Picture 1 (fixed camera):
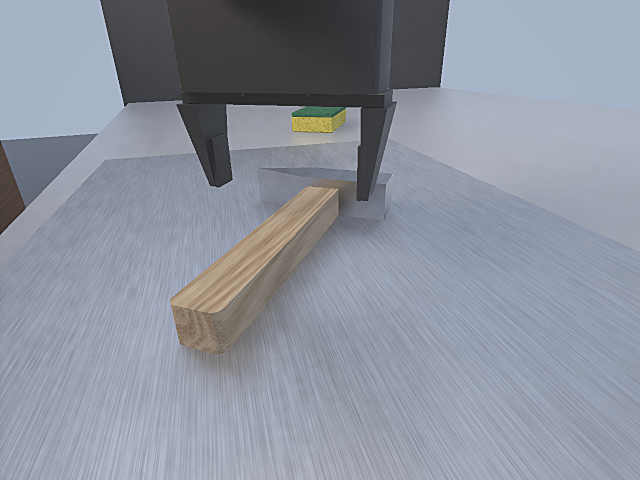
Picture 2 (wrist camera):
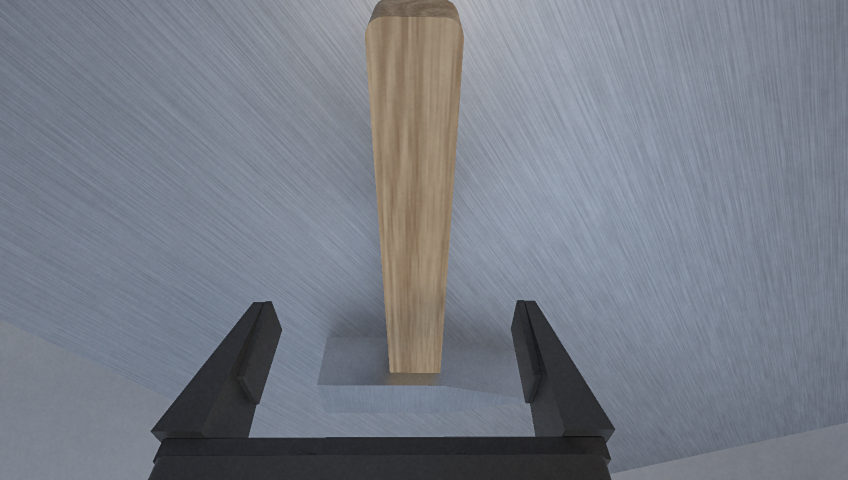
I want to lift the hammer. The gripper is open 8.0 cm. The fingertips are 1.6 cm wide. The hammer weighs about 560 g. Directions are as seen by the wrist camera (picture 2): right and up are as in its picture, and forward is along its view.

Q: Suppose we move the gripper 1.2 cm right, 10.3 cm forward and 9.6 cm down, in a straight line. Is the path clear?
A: Yes

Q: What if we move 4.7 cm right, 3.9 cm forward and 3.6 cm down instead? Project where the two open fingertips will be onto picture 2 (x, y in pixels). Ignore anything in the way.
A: [418, 382] and [602, 381]

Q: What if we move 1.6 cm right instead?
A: [324, 315] and [559, 314]

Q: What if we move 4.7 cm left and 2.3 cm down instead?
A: [139, 382] and [374, 381]

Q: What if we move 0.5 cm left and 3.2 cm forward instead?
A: [293, 301] and [485, 300]

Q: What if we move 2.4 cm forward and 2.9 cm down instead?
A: [298, 376] and [500, 375]

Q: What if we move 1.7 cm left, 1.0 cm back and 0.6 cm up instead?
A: [212, 300] and [466, 299]
